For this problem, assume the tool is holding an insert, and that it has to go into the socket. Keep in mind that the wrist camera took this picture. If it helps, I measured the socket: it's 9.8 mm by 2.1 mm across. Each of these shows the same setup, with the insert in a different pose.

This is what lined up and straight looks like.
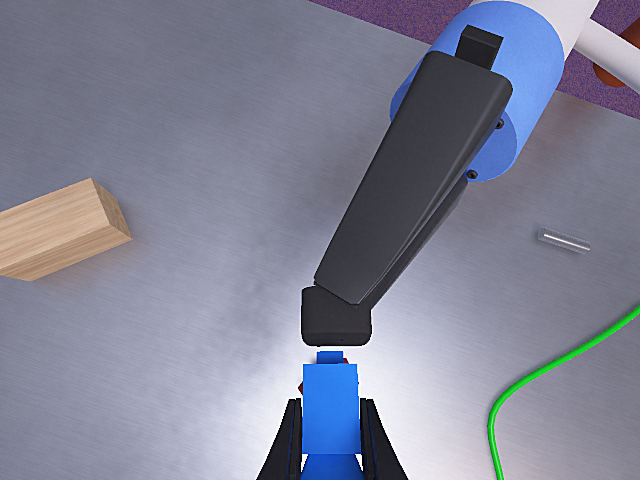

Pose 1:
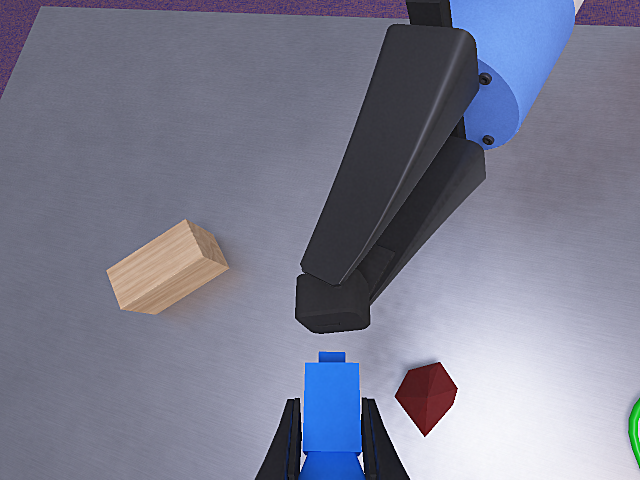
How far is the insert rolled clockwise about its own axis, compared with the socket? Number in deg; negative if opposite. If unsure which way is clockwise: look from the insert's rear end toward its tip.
19
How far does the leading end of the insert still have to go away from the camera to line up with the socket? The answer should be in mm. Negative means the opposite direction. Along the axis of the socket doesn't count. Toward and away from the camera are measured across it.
-1.0
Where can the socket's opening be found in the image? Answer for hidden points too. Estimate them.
(327, 325)
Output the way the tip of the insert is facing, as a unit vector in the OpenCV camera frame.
[0.02, -0.86, 0.51]
